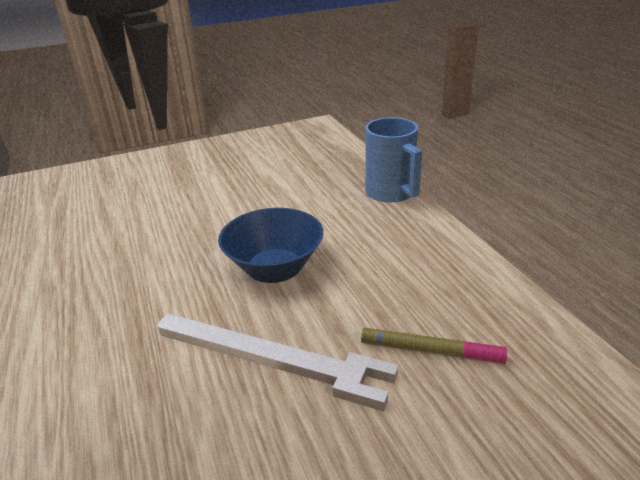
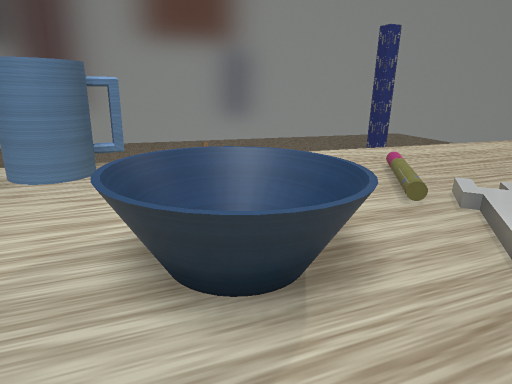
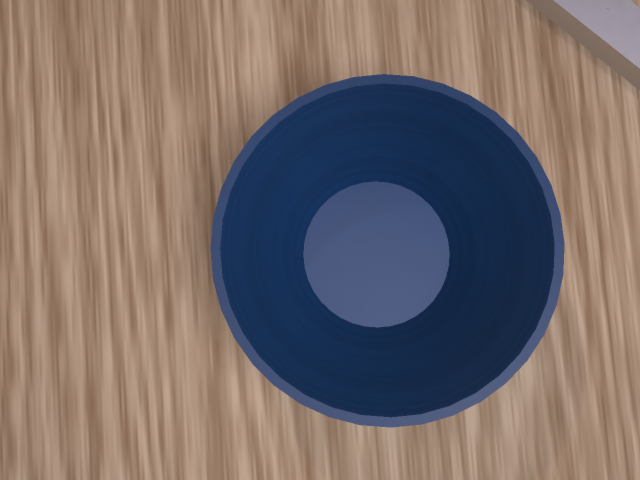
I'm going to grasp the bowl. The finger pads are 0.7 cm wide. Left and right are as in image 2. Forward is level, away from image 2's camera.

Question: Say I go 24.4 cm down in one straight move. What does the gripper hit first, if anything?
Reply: The wrench
